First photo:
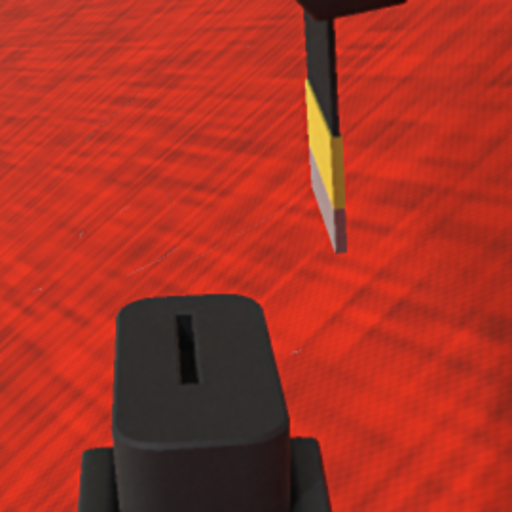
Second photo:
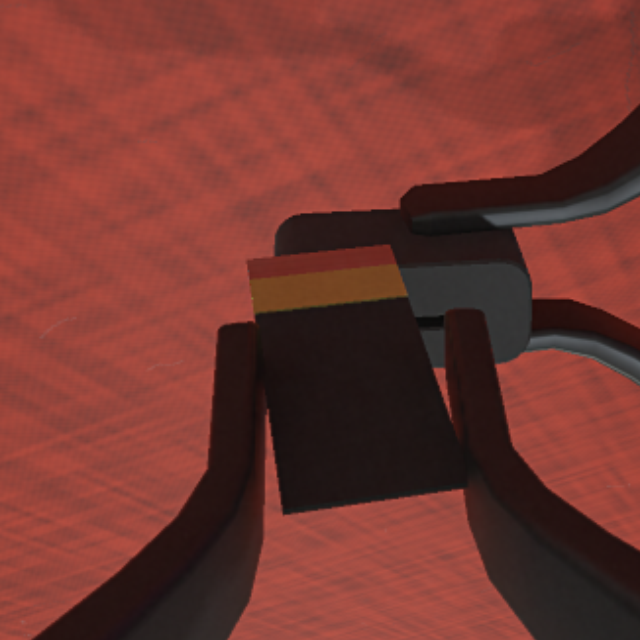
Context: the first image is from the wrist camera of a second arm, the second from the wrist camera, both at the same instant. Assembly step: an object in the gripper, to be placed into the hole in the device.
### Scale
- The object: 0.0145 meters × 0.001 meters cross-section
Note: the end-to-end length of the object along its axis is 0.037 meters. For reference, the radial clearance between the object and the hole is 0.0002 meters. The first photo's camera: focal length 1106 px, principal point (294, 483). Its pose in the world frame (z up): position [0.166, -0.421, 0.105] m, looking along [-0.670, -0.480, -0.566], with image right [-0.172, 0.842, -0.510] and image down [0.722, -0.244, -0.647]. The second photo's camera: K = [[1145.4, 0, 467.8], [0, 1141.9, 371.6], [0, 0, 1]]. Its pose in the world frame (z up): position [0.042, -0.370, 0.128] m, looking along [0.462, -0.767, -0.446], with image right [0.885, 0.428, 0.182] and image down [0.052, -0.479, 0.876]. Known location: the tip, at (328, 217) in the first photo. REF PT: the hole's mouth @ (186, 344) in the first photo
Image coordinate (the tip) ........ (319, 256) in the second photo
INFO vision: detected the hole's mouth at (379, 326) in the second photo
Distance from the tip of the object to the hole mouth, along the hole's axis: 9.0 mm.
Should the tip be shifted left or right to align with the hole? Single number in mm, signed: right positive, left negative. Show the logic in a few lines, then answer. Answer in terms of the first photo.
Tip at (328, 217), hole at (186, 344)
Gap along the axis ≈ 9.0 mm
Pushed straight in, it lands at (327, 310)
Its miss has a component of 141.6 px right
Scale that way ≈ 10.99 px/mm
Offset = 141.6 / 10.99 = 12.9 mm
Final answer: -12.9

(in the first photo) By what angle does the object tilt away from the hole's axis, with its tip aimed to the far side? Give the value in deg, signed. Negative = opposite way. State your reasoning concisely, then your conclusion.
If it were straight, the object would be seen about 72° from end-on
It's seen about 65° from end-on
Its rear end leans 72 - 65 = 7° to the near side, so its tip points to the far side
Final answer: 7

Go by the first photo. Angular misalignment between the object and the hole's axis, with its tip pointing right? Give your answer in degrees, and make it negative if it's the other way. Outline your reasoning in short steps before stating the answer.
Tip at (328, 217)
10 mm back along its center line: (322, 106)
If it were straight, that would be at (329, 102)
The difference has a component of 7.8 px left
At about 11.83 px/mm, that's 7.8 / 11.83 = 0.7 mm
Its rear end leans asin(0.7 / 10) = 4° that way, so its tip points right
Final answer: 4

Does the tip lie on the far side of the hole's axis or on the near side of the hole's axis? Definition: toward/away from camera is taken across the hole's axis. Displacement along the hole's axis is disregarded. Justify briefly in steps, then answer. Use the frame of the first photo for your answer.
The first photo: tip at (328, 217), hole at (186, 344)
The second photo: tip at (319, 256), hole at (379, 326)
Let g be the gap along the axis, d the offset away from the first photo's camera, and s the offset to the right in the first photo
s ≈ 12.9 mm
In the first photo it looks 10.7 mm out along the axis: 0.91 g + 0.41 d - 0.03 s = 10.7
In the second photo it looks -5.2 mm across the axis (right is positive): -0.99 d + 0.13 s = -5.2
Solving: g = 9.1 mm, d = 6.9 mm
Final answer: Far side
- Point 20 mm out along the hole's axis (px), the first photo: (172, 111)
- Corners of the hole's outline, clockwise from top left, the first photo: (176, 312), (191, 311), (199, 382), (181, 383)
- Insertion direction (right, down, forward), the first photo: [0.01, 0.85, 0.53]
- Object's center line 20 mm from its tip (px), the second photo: (346, 367)
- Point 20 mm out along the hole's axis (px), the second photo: (389, 422)
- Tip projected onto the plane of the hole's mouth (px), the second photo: (318, 220)

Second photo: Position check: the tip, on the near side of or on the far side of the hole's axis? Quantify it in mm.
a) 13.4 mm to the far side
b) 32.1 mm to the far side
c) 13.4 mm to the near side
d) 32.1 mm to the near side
c

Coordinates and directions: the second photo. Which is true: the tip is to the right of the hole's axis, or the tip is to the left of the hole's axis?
Left

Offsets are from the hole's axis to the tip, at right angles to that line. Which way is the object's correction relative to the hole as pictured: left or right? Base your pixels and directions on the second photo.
Right
